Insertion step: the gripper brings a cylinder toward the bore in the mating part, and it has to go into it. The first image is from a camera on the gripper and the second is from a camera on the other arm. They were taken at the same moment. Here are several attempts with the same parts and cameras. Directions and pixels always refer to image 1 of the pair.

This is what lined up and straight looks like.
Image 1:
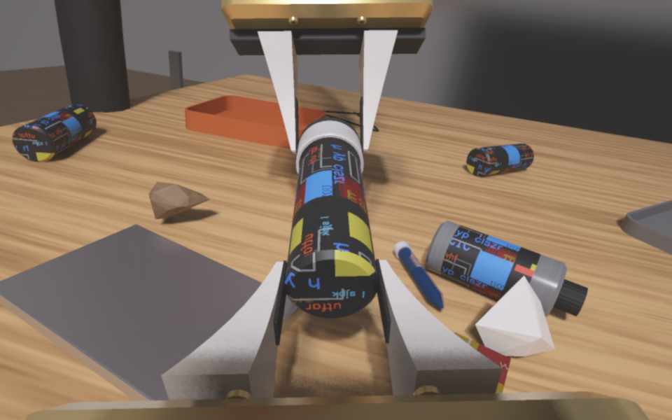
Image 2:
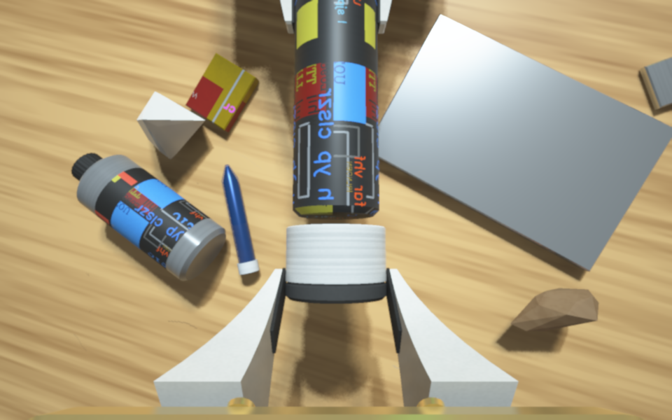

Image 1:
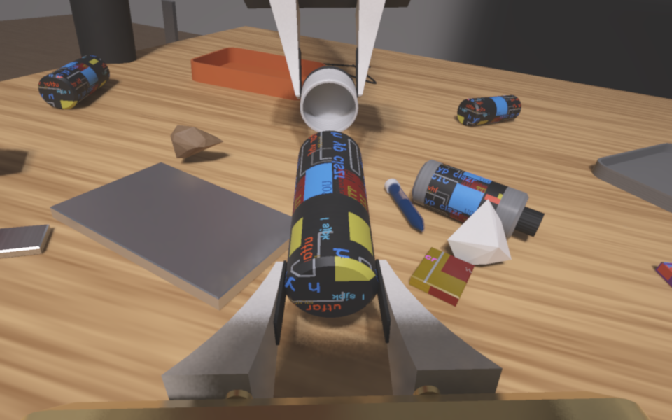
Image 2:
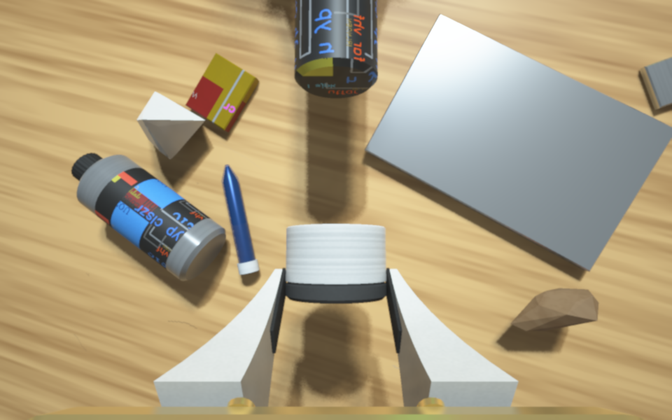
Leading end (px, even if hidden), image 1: (329, 156)
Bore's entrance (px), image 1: (329, 108)
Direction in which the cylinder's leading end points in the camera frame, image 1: [-0.02, -0.64, 0.77]
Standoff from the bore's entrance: 53 mm

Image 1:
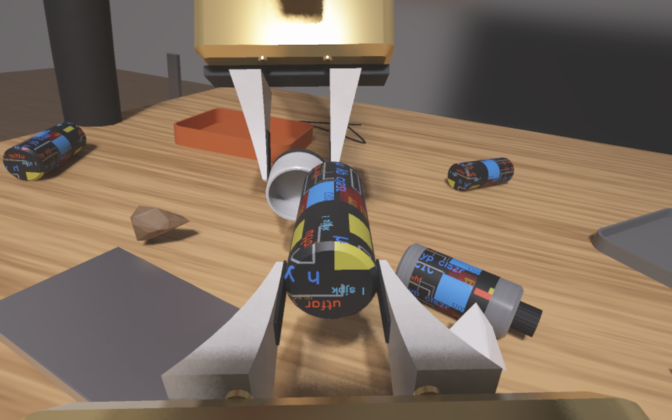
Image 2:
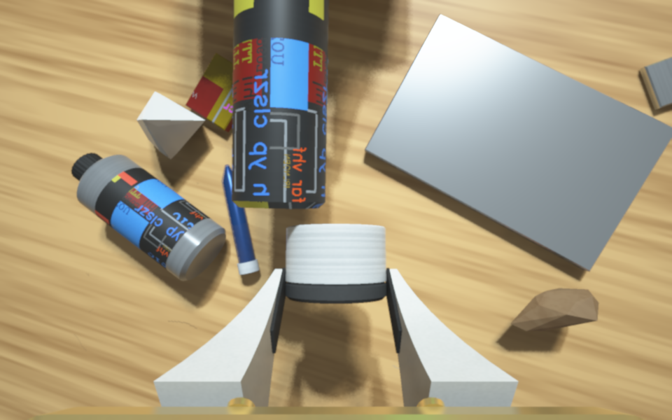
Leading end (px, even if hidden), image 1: (332, 188)
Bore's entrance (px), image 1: (297, 195)
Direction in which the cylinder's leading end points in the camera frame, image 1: [0.00, -0.43, 0.90]
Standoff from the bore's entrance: 6 mm
